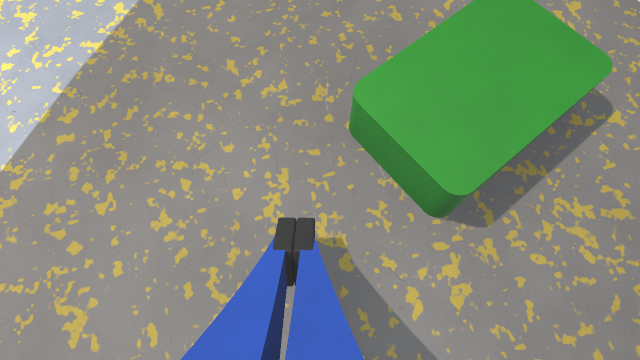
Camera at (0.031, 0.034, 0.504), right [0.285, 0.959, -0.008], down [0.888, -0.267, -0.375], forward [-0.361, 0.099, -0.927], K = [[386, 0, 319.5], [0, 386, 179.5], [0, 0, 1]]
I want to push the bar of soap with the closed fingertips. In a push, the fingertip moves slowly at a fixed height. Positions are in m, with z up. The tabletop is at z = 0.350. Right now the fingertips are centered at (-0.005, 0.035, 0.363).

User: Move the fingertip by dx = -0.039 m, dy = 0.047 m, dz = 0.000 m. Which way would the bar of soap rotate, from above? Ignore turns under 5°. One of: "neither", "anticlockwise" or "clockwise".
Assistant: clockwise

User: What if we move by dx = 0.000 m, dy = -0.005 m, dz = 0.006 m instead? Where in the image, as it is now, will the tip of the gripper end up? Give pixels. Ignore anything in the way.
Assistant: (283, 233)

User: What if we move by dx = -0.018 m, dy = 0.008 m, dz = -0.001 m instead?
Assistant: (304, 187)
